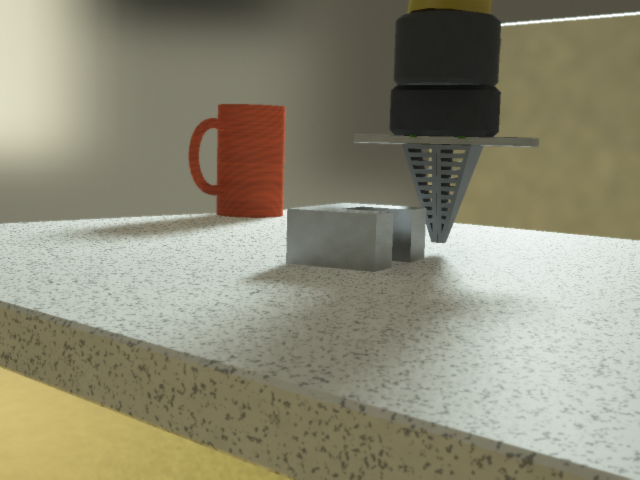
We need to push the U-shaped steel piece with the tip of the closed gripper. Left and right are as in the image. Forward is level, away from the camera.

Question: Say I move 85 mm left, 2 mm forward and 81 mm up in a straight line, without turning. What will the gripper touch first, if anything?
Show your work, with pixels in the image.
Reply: Path of the gripper's tip: (438, 242) to (317, 120)
Height above the table: 8 mm to 89 mm
Nothing is in the way.
Answer: Nothing
